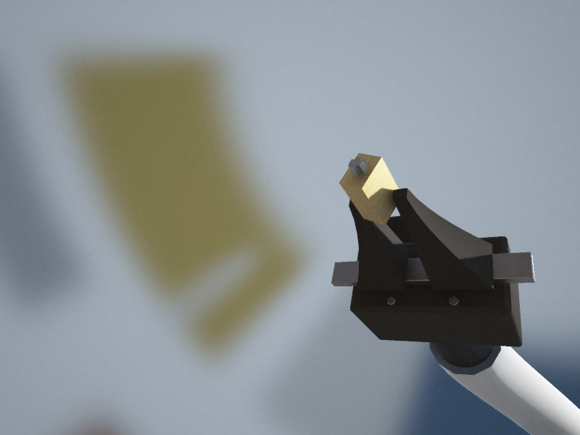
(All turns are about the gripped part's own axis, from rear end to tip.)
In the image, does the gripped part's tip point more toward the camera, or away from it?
toward
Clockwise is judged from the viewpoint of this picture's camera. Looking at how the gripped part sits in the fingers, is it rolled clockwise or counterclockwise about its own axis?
clockwise
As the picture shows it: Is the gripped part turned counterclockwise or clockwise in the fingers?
clockwise
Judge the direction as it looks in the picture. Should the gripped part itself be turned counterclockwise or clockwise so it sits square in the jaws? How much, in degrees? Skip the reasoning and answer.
24° counterclockwise
